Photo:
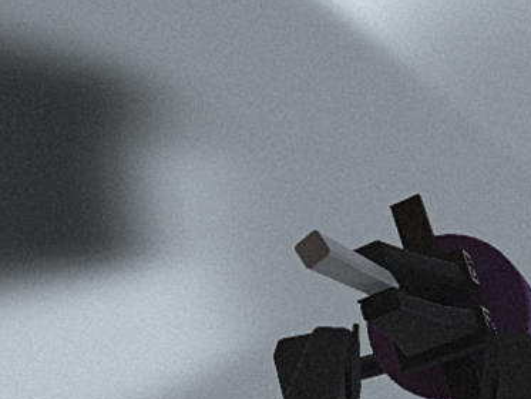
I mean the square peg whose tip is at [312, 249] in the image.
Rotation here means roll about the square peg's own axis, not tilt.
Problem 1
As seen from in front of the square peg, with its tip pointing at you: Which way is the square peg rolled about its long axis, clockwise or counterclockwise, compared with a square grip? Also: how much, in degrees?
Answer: 16° counterclockwise
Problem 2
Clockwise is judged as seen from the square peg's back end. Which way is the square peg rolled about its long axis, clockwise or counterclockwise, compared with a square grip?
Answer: clockwise
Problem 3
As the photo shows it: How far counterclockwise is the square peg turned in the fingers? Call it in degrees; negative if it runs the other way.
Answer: 16
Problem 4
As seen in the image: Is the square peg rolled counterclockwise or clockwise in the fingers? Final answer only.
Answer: counterclockwise
